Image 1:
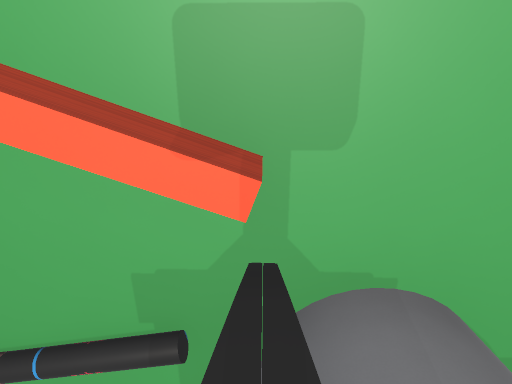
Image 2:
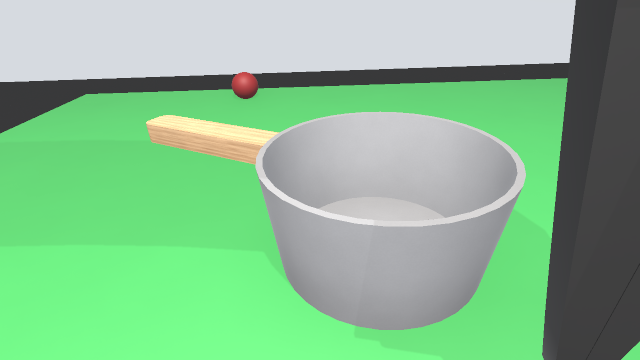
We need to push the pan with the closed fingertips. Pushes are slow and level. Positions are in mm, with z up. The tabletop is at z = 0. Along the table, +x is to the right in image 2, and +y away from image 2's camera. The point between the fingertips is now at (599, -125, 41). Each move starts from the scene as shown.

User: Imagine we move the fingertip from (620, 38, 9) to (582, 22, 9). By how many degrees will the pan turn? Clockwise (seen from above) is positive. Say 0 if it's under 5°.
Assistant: -13

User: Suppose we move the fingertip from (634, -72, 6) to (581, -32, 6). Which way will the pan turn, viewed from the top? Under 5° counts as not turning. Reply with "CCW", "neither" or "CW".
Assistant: neither

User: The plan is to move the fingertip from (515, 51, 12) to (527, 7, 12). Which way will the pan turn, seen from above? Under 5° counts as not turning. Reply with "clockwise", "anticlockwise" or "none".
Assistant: anticlockwise

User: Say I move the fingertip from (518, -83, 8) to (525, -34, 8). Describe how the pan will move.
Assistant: It slides, and turns clockwise by about 10° (seen from above).

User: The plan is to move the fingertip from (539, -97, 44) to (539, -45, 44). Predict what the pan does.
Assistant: It slides, and turns clockwise by about 5° (seen from above).

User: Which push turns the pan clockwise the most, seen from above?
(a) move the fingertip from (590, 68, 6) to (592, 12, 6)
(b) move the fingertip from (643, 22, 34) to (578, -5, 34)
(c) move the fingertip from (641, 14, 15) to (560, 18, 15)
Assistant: (a)

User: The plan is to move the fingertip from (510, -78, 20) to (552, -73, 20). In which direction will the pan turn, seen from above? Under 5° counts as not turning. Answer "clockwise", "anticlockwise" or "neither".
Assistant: anticlockwise

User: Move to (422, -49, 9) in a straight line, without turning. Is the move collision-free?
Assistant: Yes.
